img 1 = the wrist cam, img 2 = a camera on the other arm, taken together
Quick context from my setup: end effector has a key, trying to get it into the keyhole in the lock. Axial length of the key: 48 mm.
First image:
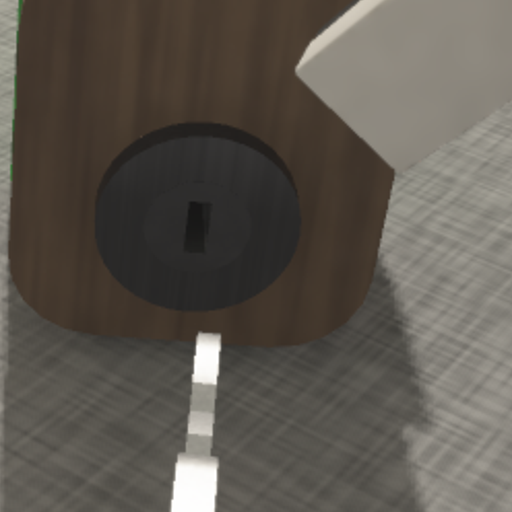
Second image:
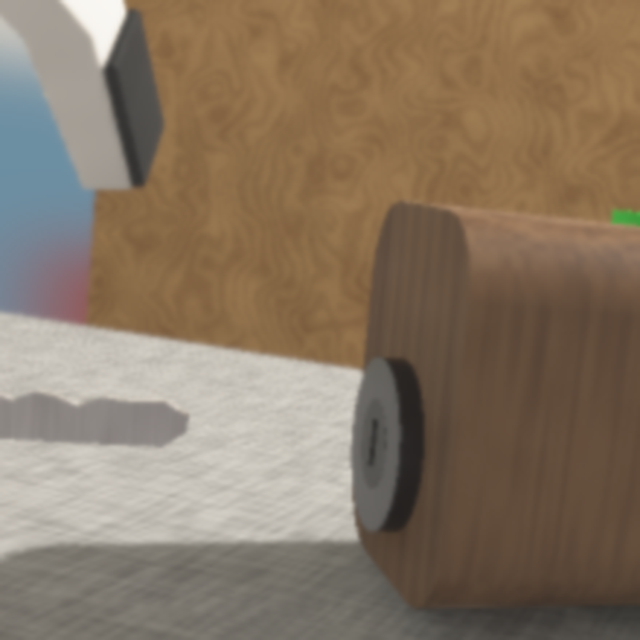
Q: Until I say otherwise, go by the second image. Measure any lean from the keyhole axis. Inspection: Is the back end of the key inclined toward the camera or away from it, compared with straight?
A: The back end is inclined 5° away from the camera.

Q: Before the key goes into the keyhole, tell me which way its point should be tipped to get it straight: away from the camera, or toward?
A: Away

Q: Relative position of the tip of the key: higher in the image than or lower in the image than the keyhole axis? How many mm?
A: 2.0 mm higher

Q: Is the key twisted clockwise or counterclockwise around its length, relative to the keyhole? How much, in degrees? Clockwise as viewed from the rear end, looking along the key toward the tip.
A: 2° counterclockwise

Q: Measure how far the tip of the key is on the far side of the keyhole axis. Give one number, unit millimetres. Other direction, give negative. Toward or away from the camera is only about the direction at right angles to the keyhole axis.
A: -0.5

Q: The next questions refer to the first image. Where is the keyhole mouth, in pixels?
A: (197,227)

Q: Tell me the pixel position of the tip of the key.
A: (208,341)

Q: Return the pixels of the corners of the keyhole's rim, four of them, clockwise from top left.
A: (189,201), (212,202), (205,253), (182,251)

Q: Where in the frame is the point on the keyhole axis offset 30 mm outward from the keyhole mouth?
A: (208,383)

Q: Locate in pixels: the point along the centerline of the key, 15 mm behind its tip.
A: (199,433)

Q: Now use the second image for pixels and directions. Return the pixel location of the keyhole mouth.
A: (373,443)

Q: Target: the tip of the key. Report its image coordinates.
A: (187,422)

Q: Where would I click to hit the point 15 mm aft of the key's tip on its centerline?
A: (67,415)

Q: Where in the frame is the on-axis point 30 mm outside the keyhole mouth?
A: (151,436)

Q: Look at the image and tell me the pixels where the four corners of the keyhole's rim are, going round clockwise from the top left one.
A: (373,417), (378,421), (373,470), (368,465)

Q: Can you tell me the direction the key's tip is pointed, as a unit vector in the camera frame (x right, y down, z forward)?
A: [0.96, 0.07, 0.26]

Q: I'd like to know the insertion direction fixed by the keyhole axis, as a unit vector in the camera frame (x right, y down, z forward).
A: [0.93, 0.05, 0.35]

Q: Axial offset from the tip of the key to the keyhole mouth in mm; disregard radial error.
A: 25.5 mm

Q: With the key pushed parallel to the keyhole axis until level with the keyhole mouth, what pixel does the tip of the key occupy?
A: (375,429)

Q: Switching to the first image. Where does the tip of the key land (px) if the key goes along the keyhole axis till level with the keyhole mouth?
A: (199,212)
